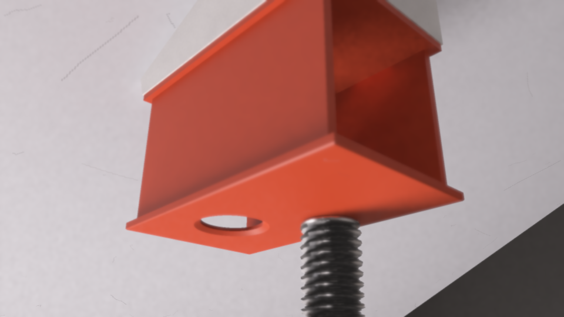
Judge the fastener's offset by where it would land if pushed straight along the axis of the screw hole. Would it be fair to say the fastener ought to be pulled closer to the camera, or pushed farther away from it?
pushed

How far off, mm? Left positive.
-32.5 mm

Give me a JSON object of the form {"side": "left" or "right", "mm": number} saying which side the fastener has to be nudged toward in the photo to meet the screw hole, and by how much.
{"side": "left", "mm": 32.5}

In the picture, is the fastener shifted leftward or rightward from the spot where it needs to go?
It's shifted rightward.
